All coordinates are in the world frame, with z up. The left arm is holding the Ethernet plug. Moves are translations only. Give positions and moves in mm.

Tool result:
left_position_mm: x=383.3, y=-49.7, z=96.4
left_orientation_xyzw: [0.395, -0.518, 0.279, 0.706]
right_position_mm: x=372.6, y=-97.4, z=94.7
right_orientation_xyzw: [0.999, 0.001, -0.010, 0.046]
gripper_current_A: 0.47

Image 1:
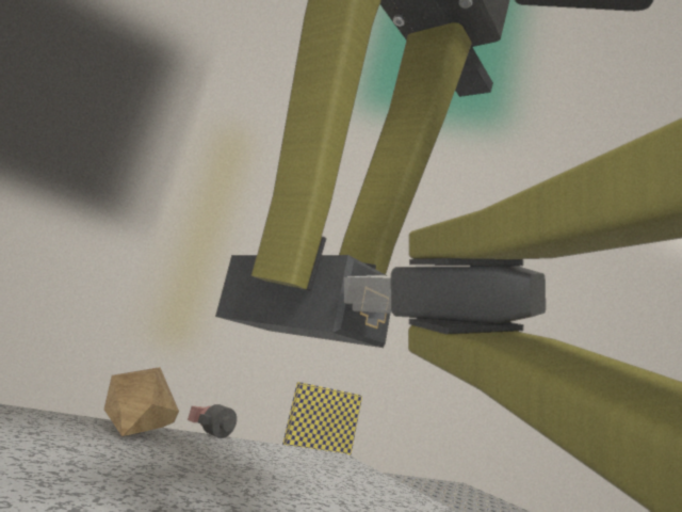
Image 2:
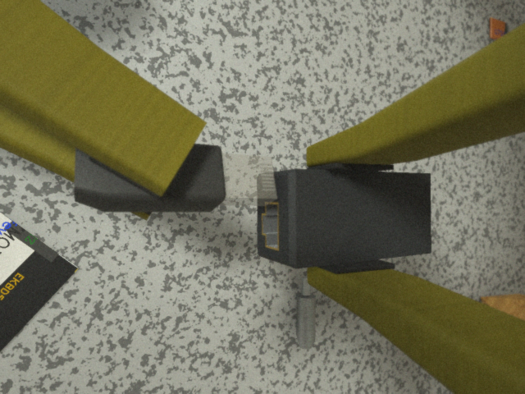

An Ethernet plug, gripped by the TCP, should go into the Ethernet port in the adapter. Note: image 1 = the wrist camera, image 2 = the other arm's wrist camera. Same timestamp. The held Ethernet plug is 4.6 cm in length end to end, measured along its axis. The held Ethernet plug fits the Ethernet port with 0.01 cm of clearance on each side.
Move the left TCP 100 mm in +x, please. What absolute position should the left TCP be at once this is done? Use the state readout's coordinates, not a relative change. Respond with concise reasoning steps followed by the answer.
Now at x=383.3, y=-49.7, z=96.4
Move by x=100.0, y=0.0, z=0.0
x: 383.3 + 100.0 = 483.3
y: -49.7 + 0.0 = -49.7
z: 96.4 + 0.0 = 96.4
So: x=483.3, y=-49.7, z=96.4

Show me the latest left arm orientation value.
[0.395, -0.518, 0.279, 0.706]
